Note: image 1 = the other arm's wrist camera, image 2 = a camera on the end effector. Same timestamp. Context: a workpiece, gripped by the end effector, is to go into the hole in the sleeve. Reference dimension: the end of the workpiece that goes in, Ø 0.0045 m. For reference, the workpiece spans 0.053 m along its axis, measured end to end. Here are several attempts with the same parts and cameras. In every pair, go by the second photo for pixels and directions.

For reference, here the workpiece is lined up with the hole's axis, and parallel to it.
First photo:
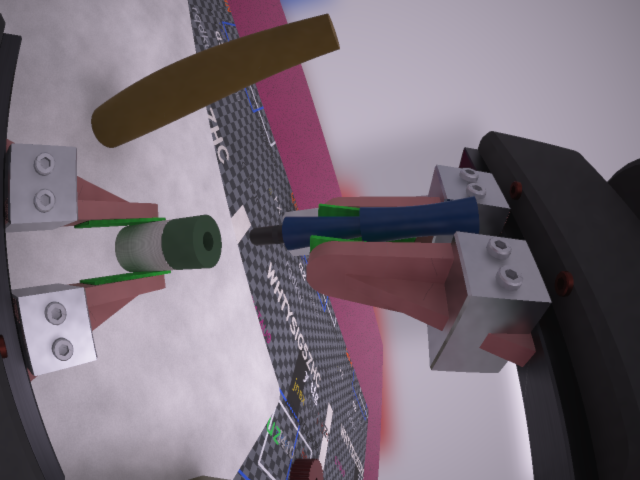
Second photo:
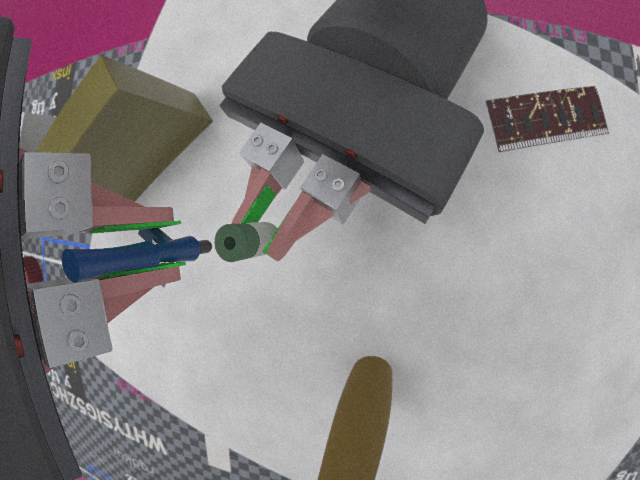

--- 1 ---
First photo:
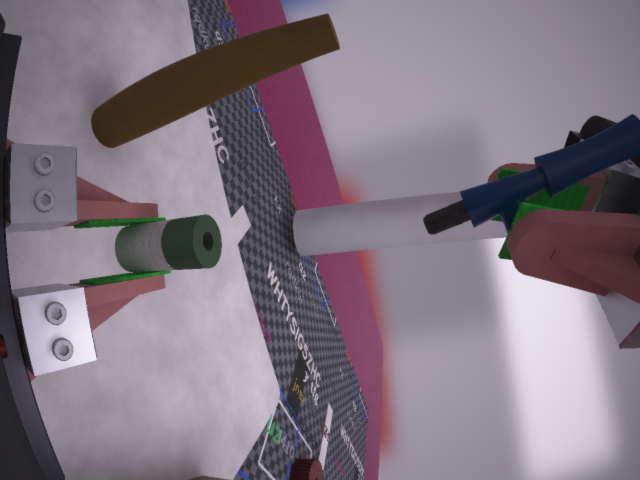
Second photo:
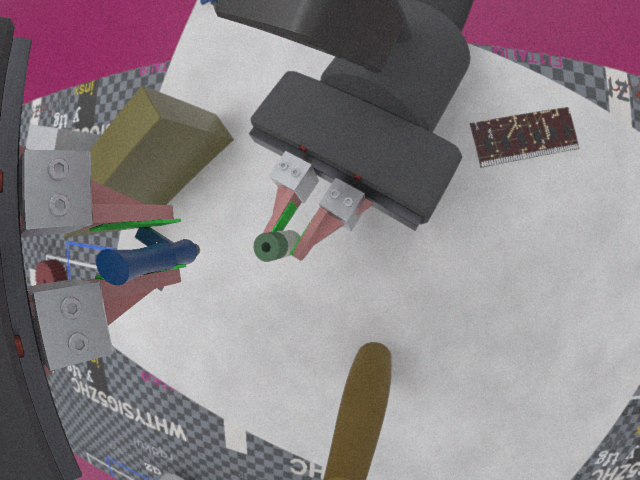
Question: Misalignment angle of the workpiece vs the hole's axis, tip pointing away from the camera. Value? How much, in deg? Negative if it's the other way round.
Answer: 20
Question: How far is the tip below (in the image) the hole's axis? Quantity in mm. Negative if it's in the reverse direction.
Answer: -4
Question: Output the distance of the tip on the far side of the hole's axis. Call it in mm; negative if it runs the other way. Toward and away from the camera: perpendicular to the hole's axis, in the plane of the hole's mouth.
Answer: -1
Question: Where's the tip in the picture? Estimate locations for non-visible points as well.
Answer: (194, 249)
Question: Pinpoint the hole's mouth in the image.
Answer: (266, 247)
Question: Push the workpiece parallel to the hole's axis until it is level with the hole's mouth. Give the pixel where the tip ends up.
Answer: (267, 239)
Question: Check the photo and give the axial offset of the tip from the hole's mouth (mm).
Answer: 54 mm

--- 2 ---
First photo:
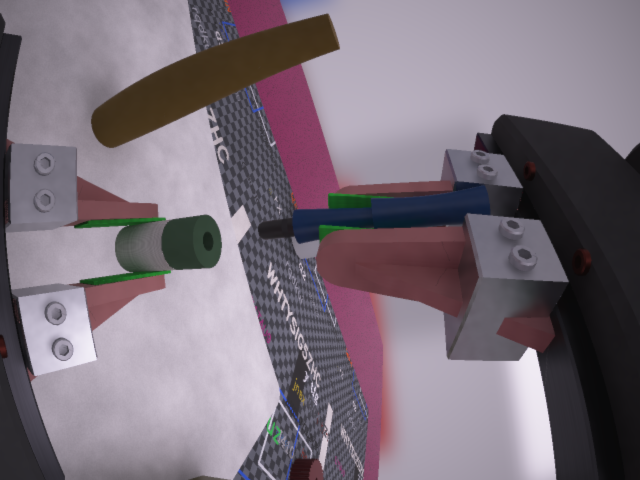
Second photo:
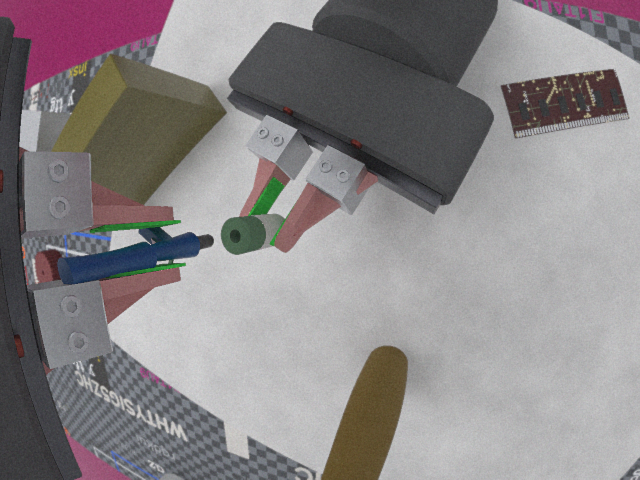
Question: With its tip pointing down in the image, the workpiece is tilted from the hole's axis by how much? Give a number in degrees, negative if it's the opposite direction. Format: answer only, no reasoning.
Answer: -2
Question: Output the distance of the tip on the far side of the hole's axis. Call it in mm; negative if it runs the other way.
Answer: -2
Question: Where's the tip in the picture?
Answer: (210, 240)
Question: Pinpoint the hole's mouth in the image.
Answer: (235, 236)
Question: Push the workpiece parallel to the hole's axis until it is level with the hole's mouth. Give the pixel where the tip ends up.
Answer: (238, 235)
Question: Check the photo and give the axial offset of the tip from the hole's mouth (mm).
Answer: 16 mm

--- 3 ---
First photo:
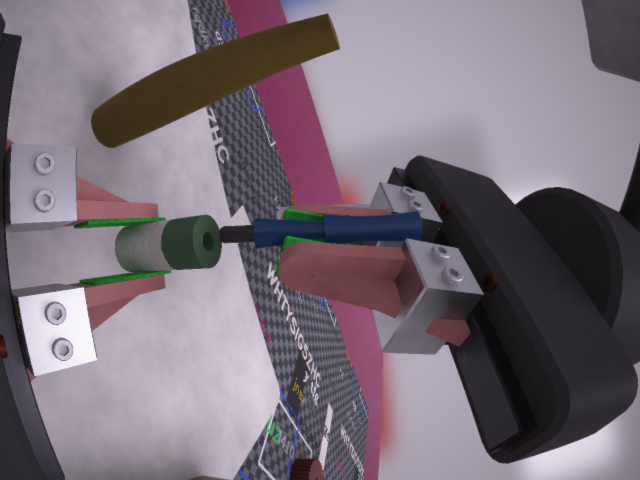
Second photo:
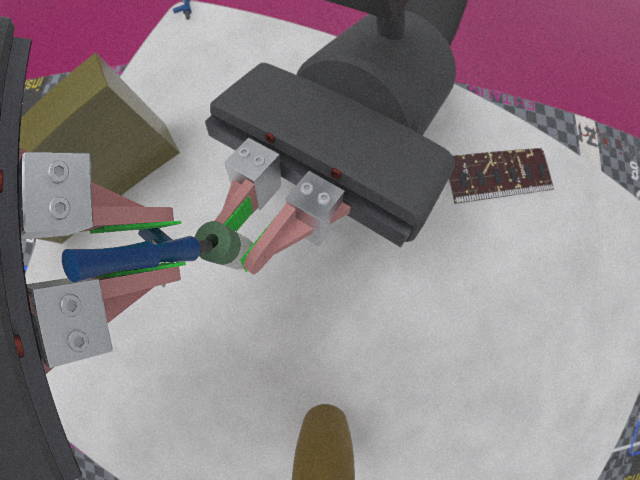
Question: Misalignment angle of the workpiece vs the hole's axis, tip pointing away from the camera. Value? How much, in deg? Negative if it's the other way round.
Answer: -7
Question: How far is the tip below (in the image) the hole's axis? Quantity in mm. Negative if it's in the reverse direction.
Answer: 2
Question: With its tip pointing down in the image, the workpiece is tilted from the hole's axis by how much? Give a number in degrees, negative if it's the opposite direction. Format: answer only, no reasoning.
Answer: -17
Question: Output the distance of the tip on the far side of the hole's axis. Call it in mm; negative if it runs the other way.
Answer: -1
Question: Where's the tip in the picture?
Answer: (208, 246)
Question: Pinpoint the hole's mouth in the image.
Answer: (211, 241)
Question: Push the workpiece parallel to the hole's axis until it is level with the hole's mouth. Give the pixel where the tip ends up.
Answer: (211, 247)
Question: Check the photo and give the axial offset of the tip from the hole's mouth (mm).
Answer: 3 mm
